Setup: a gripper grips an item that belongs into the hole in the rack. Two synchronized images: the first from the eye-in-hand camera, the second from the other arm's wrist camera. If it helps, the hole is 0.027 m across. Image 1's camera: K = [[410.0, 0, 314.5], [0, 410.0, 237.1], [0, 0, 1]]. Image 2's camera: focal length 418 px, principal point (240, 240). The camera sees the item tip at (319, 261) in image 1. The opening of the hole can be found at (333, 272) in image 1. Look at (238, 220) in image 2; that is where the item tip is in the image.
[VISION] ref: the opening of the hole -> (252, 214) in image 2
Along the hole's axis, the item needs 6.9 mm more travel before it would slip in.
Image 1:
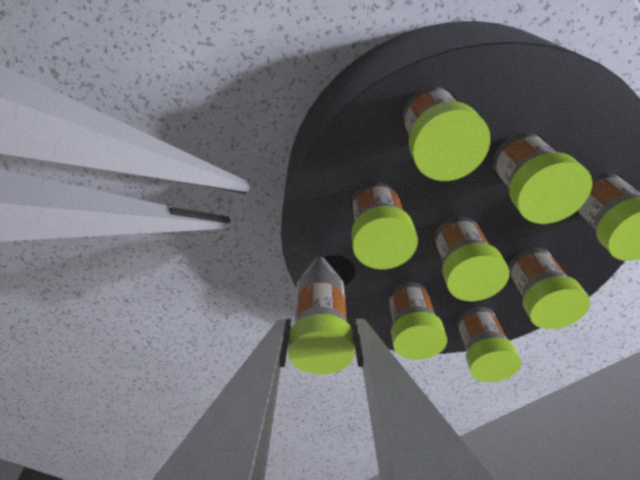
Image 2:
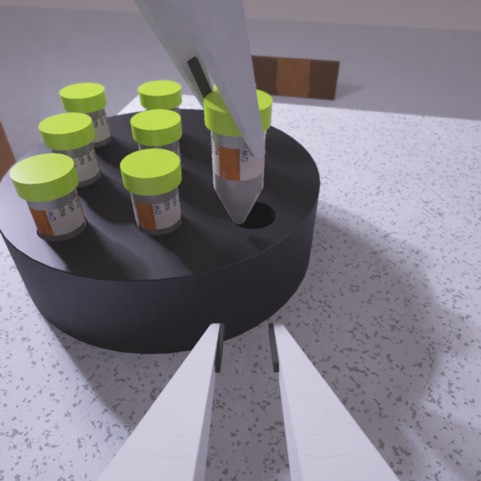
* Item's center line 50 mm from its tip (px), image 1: (320, 326)
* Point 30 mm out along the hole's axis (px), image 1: (335, 307)
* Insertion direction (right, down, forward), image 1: [0.00, -0.58, 0.81]
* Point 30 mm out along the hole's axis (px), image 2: (253, 169)
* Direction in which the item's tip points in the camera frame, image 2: [0.00, 0.77, 0.64]
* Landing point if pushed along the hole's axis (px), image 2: (238, 230)
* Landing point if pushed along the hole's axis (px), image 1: (319, 253)
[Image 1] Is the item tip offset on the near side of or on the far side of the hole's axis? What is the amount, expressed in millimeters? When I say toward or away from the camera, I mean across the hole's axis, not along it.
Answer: Near side, 14.6 mm
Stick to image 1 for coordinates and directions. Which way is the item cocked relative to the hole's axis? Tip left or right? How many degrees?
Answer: Left, 0.3°
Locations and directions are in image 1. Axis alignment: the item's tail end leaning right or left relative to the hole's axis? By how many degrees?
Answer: Right, 0.3°
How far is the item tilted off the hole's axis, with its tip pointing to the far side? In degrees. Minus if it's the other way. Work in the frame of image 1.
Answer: 0.0
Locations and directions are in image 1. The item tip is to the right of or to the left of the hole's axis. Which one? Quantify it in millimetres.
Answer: Left, 8.2 mm
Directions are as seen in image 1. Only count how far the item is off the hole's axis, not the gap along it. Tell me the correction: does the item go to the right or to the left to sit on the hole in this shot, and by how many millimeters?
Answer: To the right, 8.2 millimeters
